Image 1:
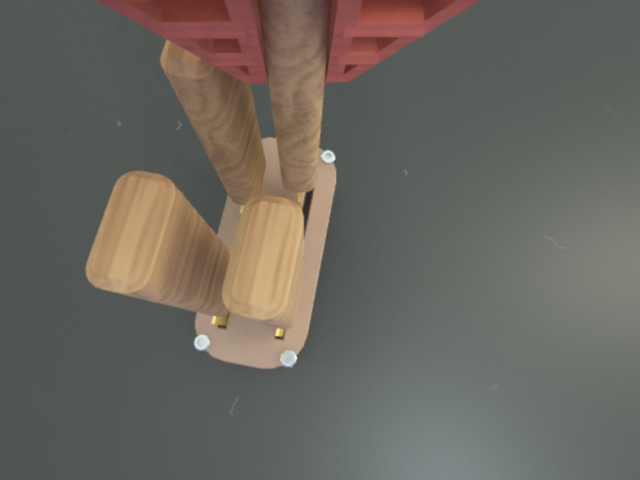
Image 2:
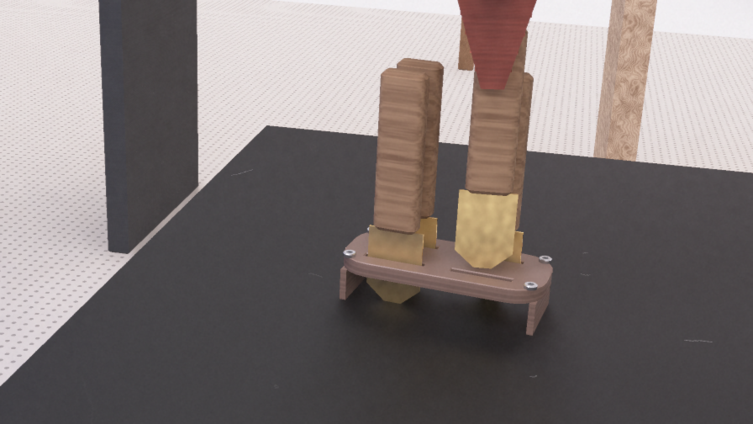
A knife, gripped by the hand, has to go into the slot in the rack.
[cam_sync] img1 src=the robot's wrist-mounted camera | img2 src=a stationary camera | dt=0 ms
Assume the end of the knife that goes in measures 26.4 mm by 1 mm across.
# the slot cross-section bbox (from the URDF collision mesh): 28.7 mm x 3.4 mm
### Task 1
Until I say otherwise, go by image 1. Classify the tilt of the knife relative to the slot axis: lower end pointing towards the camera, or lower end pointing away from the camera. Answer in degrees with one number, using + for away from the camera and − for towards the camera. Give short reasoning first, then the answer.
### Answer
If it were straight, the knife would be seen about 20° from end-on
It's seen about 20° from end-on
Its back end leans 20 - 20 = 0°
Answer: 0

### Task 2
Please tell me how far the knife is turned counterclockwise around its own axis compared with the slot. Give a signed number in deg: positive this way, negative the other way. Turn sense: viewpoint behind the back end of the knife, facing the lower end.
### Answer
13
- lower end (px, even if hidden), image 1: (299, 203)
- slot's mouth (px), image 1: (306, 205)
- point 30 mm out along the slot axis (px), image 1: (307, 175)
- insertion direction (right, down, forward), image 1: [-0.04, 0.26, 0.97]
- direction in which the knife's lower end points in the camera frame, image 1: [-0.04, 0.26, 0.97]
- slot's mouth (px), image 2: (481, 274)
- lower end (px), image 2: (482, 267)
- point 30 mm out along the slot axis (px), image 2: (486, 213)
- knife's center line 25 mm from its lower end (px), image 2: (486, 216)
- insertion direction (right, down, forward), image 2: [-0.05, 0.93, 0.35]
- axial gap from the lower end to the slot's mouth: 2.2 mm
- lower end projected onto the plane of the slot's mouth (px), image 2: (481, 272)
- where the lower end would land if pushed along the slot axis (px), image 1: (299, 205)
